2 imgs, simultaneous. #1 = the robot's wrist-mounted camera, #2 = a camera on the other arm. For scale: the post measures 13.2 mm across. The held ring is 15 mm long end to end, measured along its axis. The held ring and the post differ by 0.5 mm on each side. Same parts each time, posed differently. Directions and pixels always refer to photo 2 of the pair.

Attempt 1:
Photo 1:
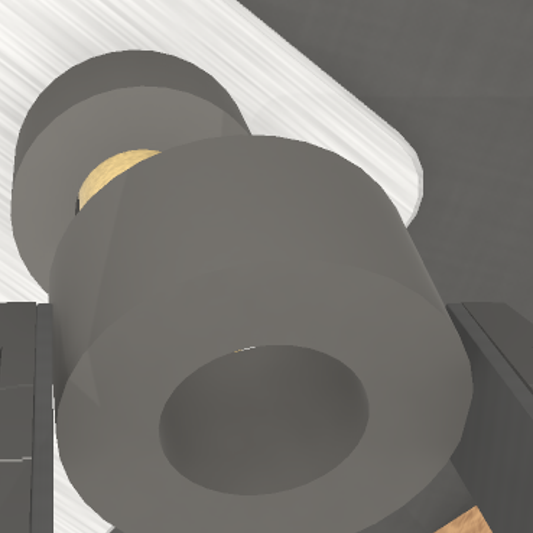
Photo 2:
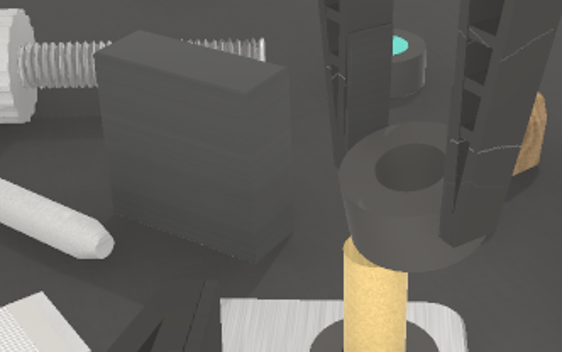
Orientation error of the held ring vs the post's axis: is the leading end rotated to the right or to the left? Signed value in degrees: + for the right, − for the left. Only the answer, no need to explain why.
8
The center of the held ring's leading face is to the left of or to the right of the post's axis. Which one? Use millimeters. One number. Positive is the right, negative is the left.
8.6
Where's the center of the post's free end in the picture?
(376, 248)
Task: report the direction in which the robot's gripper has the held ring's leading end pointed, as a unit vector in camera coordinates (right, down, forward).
[0.16, 0.77, 0.62]

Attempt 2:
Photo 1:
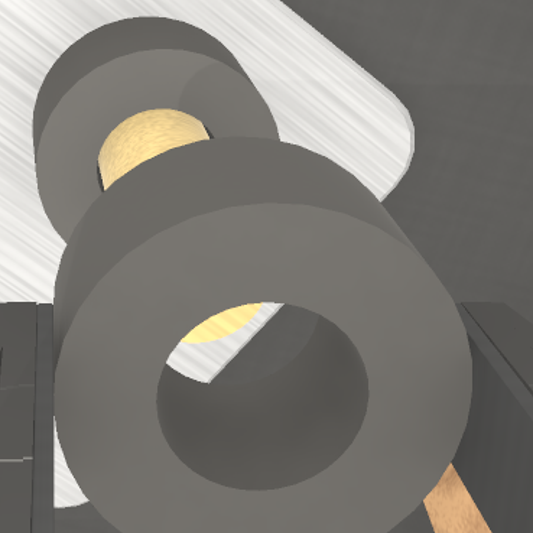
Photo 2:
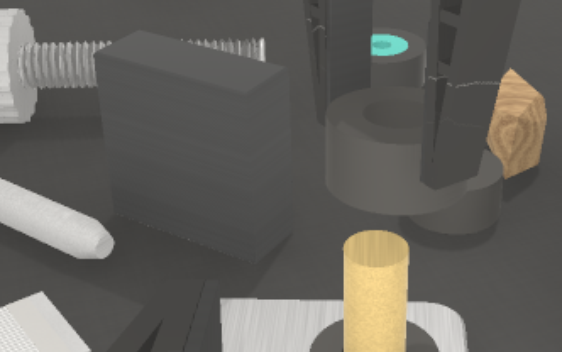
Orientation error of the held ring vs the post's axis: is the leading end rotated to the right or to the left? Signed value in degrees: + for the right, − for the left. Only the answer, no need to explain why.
-1
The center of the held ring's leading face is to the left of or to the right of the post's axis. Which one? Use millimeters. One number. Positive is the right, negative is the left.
3.8
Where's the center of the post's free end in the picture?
(376, 248)
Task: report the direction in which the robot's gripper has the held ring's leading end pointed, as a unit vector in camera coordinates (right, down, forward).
[-0.02, 0.90, 0.43]

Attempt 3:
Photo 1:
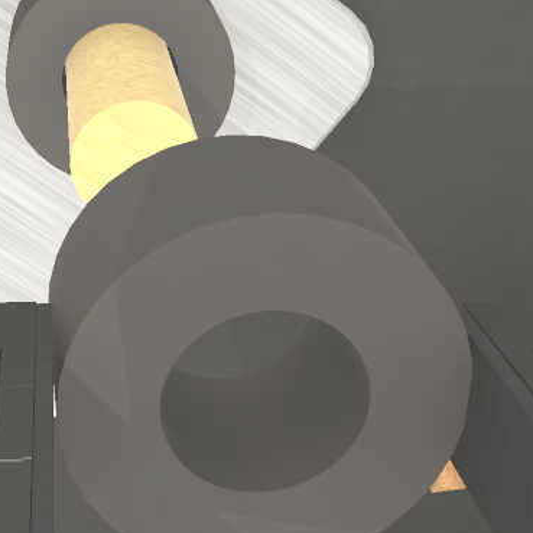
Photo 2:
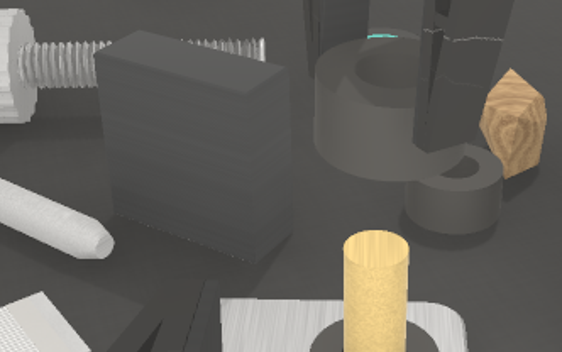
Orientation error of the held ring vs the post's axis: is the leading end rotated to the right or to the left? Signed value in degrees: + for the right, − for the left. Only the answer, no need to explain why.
-2
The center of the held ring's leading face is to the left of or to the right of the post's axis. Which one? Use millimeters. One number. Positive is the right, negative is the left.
2.3
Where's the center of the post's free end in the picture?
(376, 248)
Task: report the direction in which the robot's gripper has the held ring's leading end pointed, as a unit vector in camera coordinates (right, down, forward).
[-0.03, 0.86, 0.52]

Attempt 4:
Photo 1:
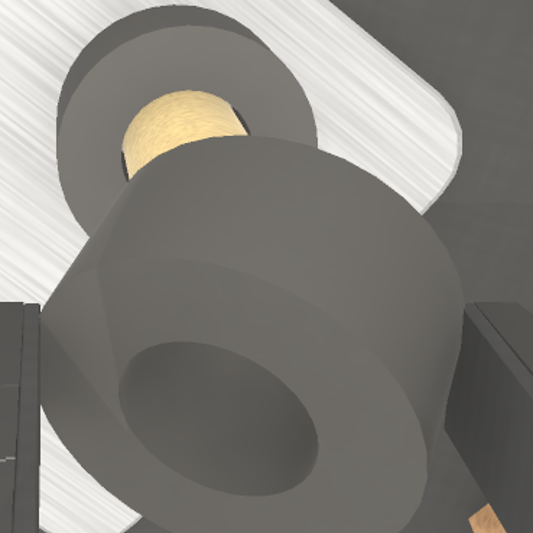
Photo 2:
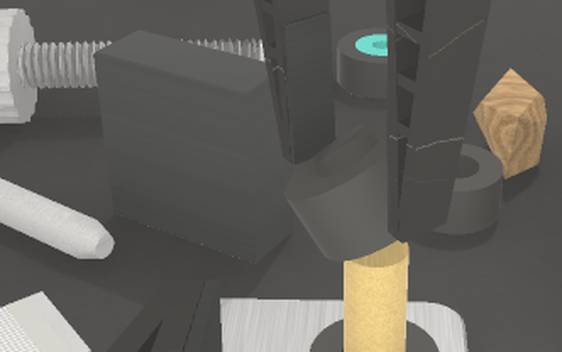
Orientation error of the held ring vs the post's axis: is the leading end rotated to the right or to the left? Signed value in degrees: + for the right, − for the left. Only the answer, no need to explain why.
31
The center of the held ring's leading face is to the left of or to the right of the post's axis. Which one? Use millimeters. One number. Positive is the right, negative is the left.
1.7
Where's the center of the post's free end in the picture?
(376, 248)
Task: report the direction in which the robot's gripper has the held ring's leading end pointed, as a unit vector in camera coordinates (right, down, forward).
[0.51, 0.81, 0.29]

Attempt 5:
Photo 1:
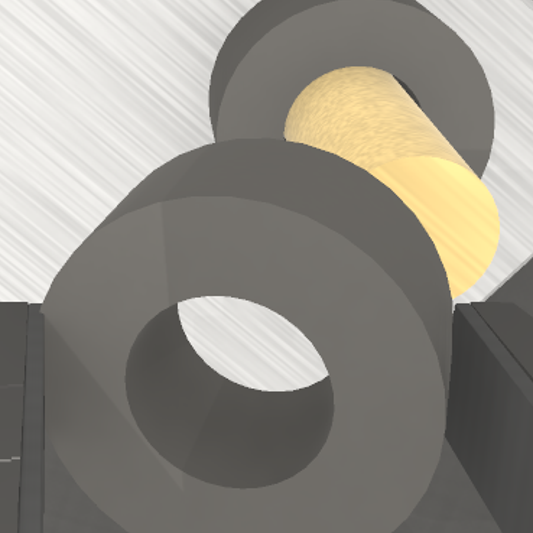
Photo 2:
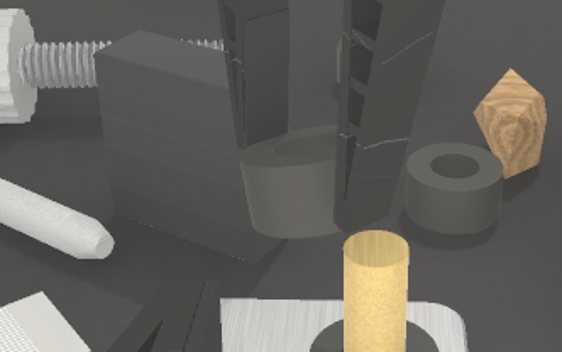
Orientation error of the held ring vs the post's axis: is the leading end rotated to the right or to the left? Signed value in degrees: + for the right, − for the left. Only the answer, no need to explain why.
9
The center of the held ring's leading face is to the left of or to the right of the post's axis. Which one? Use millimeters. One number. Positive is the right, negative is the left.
-11.2
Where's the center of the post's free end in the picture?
(376, 248)
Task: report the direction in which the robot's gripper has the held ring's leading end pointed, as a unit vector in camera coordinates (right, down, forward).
[0.16, 0.95, 0.27]
